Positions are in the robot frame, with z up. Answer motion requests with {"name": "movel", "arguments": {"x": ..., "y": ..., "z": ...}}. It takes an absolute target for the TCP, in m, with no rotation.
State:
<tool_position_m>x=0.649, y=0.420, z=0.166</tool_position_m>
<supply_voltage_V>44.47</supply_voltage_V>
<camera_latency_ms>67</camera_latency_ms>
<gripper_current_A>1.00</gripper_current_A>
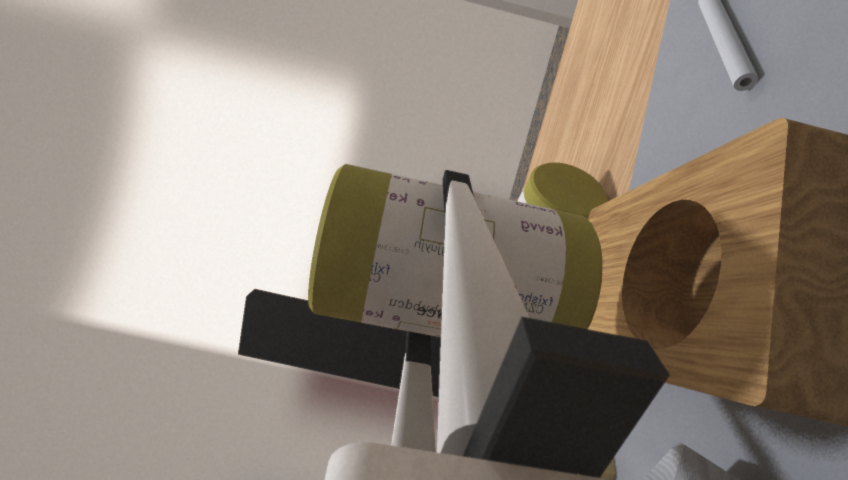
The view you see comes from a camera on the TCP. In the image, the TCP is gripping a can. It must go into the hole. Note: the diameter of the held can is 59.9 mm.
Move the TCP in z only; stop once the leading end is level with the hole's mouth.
{"name": "movel", "arguments": {"x": 0.649, "y": 0.420, "z": 0.131}}

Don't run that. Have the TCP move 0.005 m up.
{"name": "movel", "arguments": {"x": 0.649, "y": 0.420, "z": 0.171}}
